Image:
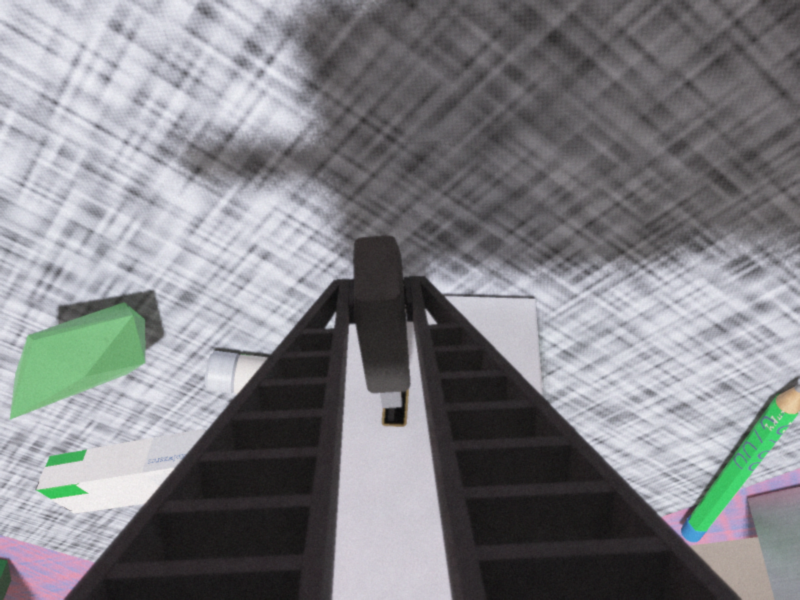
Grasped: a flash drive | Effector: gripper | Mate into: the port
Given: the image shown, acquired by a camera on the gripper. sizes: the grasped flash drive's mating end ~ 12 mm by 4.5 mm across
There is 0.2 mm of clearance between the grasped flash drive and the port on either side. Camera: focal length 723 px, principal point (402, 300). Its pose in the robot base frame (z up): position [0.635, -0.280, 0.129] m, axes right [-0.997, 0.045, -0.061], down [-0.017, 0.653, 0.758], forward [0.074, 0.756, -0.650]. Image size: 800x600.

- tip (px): (390, 384)
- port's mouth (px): (395, 402)
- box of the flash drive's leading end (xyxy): [379, 361, 401, 408]
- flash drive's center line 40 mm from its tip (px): (377, 280)
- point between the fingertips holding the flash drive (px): (379, 287)
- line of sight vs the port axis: 33 degrees
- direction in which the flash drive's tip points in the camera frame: [0.05, 0.57, 0.82]

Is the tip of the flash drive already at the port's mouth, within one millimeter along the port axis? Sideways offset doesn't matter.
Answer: no
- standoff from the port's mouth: 7.3 mm
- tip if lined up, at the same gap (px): (394, 384)
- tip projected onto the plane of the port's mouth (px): (391, 401)
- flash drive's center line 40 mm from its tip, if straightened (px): (382, 264)

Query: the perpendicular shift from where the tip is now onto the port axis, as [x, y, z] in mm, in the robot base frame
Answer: [-0.9, 0.0, 0.0]

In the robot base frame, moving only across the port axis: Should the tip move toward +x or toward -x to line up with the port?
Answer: -x

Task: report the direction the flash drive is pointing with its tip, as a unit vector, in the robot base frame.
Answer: [0.01, 0.99, -0.10]

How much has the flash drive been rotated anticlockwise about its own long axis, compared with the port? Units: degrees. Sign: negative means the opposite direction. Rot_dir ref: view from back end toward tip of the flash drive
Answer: 6

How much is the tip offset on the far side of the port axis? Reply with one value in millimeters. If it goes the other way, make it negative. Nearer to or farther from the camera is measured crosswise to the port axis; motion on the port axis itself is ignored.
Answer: 0.1

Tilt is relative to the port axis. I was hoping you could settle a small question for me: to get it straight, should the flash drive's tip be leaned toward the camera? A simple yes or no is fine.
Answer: Yes

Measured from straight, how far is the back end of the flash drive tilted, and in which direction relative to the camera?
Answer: 6°, toward the camera

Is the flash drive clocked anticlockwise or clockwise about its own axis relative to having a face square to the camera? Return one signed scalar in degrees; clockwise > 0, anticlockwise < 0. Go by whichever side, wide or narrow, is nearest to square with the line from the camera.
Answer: 4
